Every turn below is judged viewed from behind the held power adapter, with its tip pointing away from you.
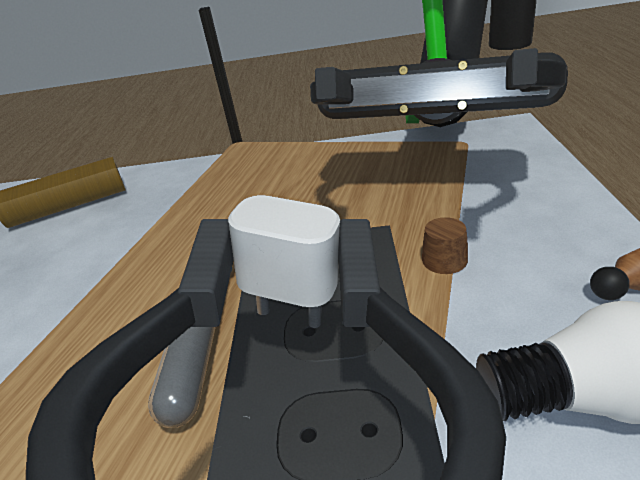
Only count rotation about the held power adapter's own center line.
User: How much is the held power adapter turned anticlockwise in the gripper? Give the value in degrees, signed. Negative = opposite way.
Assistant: -18

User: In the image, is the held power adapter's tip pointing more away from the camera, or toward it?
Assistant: away
